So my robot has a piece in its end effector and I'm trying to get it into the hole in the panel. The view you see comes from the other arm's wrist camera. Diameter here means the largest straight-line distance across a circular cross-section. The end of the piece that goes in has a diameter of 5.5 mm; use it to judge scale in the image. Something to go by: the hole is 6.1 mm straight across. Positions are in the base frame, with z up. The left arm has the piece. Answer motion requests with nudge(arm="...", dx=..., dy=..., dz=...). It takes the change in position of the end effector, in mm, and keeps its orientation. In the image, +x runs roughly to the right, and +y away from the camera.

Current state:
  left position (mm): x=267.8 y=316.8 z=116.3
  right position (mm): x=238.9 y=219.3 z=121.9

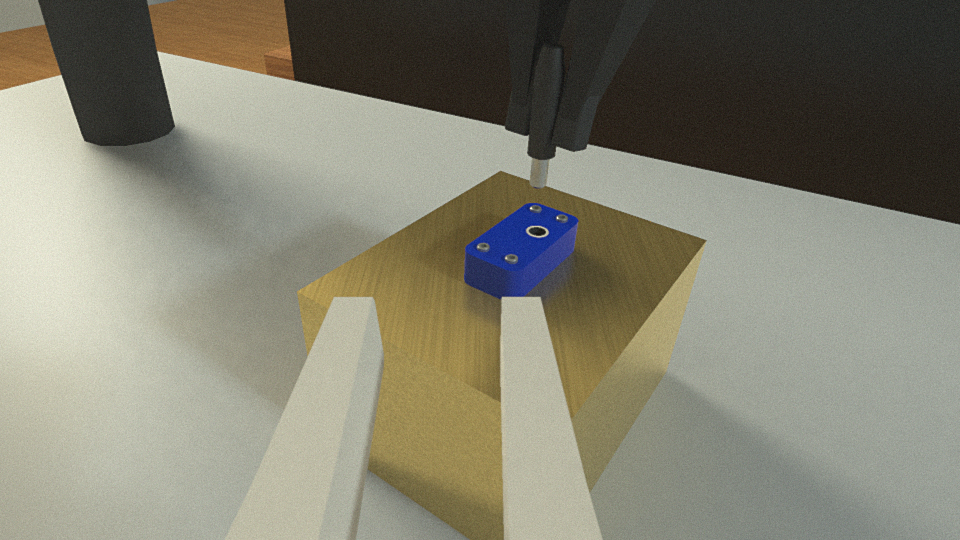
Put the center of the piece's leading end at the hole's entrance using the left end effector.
nudge(arm="left", dx=2.0, dy=2.5, dz=-18.5)
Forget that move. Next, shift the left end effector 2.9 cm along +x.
nudge(arm="left", dx=29.0, dy=0.0, dz=0.0)
